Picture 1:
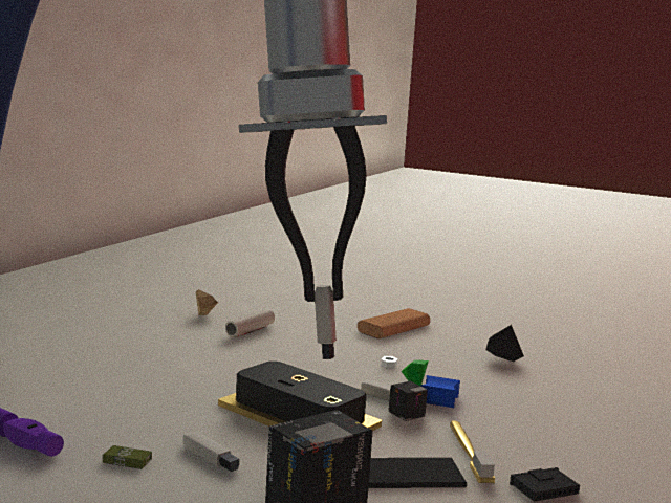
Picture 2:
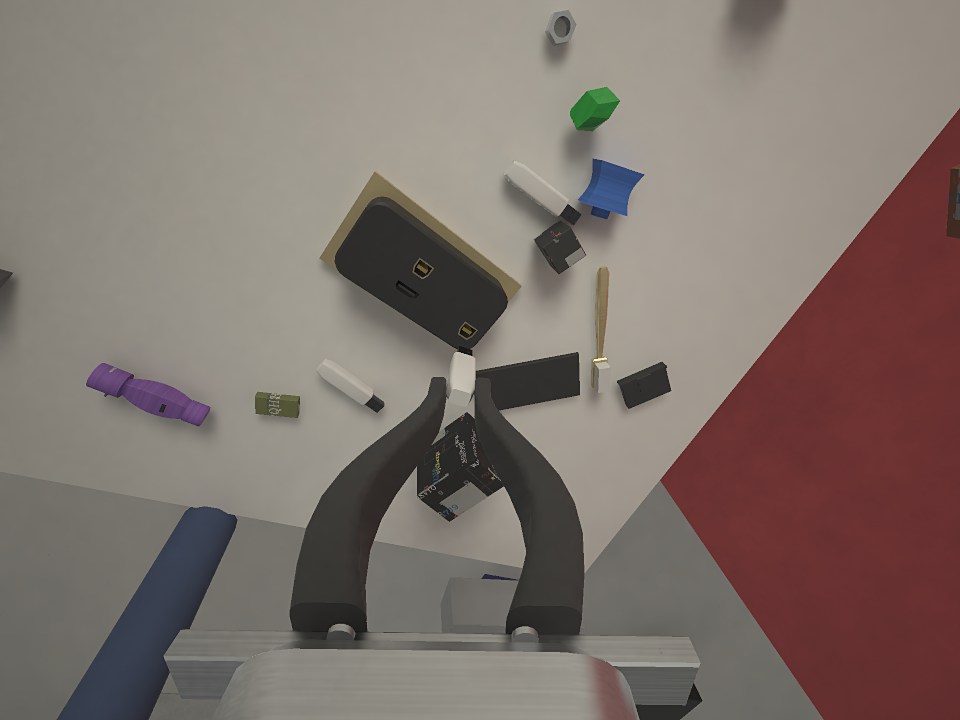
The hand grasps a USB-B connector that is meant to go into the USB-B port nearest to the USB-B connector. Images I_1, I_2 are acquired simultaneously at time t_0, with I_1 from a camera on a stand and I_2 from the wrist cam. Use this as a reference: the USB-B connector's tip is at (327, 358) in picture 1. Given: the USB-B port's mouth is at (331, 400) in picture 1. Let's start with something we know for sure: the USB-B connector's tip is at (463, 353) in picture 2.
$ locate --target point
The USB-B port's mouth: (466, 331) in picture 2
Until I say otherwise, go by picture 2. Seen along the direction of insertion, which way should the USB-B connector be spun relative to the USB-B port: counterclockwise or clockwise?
It should be spun clockwise.

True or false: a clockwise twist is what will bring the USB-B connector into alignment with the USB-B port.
True

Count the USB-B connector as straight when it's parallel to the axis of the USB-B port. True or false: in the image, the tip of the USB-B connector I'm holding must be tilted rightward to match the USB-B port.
False

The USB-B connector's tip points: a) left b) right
b

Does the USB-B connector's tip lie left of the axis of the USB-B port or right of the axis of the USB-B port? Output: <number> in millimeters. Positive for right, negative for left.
-4.6

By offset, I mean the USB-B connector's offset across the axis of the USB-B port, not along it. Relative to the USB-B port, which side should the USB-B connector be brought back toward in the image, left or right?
Right

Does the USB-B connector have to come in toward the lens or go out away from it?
out

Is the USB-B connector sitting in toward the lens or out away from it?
in

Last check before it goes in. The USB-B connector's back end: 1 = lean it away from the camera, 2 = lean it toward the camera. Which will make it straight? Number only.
1

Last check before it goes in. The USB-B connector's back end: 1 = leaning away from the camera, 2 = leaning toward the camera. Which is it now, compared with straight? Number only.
2
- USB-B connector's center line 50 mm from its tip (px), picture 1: (323, 290)
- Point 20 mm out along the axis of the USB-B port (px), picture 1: (333, 374)
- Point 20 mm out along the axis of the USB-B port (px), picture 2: (470, 345)
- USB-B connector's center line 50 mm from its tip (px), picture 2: (460, 394)
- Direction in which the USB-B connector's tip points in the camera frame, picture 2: [0.00, -0.39, 0.92]
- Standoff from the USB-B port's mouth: 31.4 mm
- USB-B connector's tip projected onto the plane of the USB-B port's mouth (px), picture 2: (459, 330)
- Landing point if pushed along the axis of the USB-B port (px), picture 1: (325, 399)
